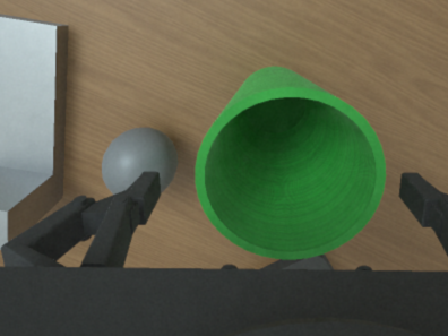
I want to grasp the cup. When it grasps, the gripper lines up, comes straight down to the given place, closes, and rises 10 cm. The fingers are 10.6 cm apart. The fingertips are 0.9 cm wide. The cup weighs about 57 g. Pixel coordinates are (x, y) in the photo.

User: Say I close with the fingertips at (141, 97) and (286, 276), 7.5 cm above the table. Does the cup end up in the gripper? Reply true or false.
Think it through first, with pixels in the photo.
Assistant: Way in: clear.
The fingers overlap it by 1.8 cm from their tips.
They only catch its edge, so the first finger pushes it aside.
Answer: false
